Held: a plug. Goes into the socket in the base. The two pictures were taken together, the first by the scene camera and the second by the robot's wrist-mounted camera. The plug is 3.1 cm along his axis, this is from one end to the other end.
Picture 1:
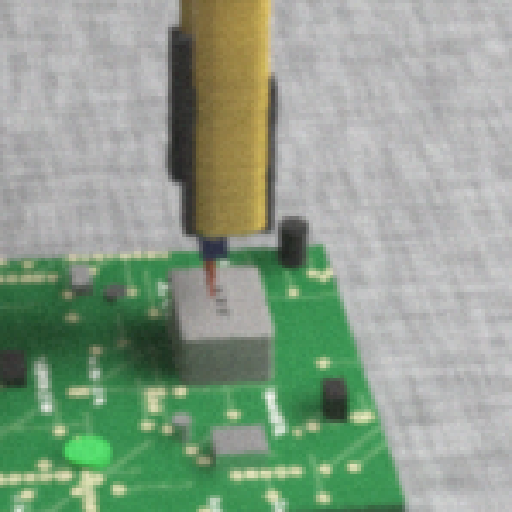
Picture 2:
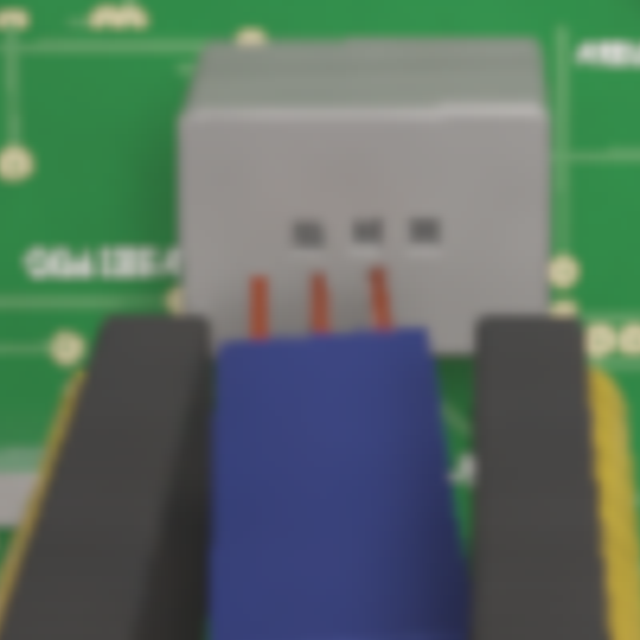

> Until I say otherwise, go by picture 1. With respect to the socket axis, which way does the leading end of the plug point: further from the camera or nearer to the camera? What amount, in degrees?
further, 6°
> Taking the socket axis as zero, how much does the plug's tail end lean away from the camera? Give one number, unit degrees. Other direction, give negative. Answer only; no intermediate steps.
-6
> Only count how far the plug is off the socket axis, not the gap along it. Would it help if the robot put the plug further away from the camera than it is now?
No
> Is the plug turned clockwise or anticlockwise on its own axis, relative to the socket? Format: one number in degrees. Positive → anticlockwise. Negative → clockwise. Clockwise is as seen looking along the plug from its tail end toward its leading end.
0
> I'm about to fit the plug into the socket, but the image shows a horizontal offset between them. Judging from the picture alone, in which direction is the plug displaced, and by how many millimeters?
Left, 1.9 mm.
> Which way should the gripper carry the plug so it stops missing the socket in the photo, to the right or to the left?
It should carry it to the right.
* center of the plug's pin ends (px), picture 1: [209, 282]
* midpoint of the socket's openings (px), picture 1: [219, 300]
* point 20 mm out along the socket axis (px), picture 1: [222, 196]
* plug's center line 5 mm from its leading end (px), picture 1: [209, 258]
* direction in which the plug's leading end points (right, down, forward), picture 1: [-0.10, 0.81, 0.58]
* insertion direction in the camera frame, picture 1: [-0.08, 0.86, 0.50]
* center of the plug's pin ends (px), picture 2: [318, 279]
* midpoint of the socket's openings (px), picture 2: [365, 236]
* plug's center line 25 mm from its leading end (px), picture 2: [338, 589]
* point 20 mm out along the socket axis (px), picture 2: [349, 457]
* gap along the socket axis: 2.0 mm
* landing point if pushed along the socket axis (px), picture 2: [320, 261]
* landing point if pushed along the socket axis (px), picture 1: [208, 292]
